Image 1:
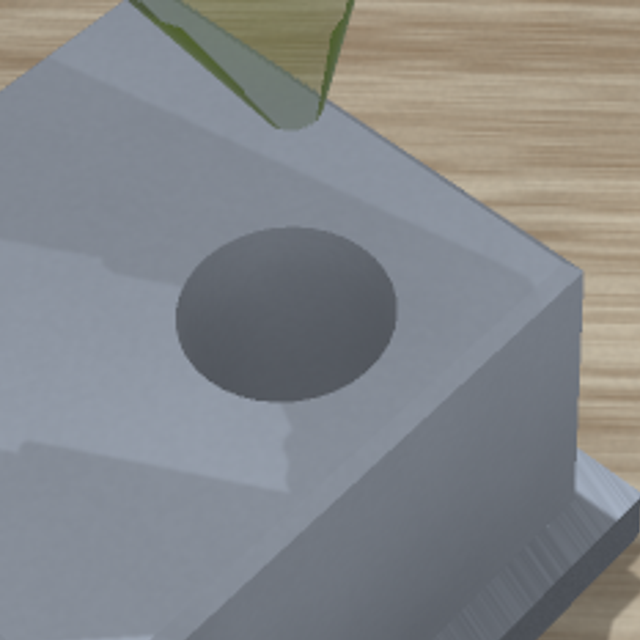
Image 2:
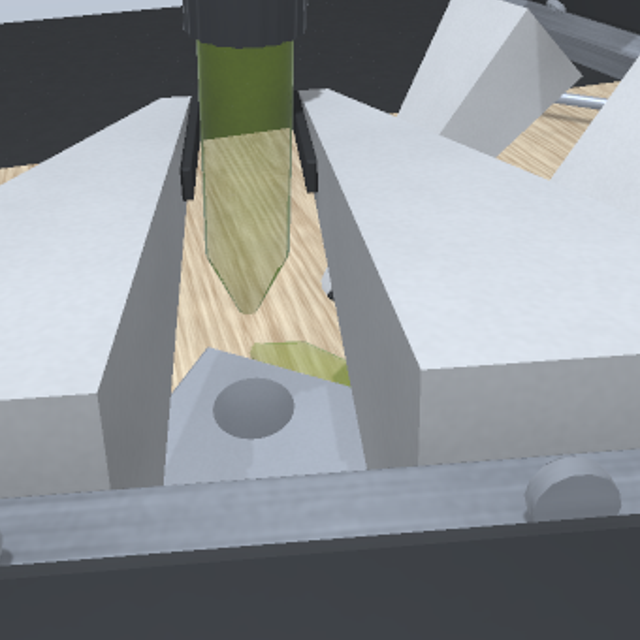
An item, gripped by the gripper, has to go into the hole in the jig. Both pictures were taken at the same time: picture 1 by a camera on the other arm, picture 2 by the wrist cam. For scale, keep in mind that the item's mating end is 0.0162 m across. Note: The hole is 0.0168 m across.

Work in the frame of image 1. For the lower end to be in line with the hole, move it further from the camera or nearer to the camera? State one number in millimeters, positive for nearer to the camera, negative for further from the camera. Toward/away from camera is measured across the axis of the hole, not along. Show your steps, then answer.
Image 1: lower end at [293, 107], hole at [286, 312]
Image 2: lower end at [248, 307], hole at [253, 406]
Let g be the gap along the axis, d the offset away from image 1's camera, and s the offset to the right in image 1
s ≈ 2.8 mm
In image 1 it looks 13.0 mm out along the axis: 0.63 g + 0.78 d - 0.01 s = 13.0
In image 2 it looks 18.2 mm out along the axis: 0.73 g - 0.27 d + 0.63 s = 18.2
Solving: g = 22.1 mm, d = -1.1 mm
So: -1.1
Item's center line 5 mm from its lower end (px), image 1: [276, 50]
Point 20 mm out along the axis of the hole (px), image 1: [252, 122]
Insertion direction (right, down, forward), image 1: [-0.02, 0.47, 0.88]
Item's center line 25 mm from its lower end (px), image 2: [247, 202]
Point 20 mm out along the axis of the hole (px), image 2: [248, 326]
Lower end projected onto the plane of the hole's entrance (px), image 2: [253, 395]
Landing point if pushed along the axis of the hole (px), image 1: [325, 320]

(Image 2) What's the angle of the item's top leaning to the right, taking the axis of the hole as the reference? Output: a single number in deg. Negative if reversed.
+2
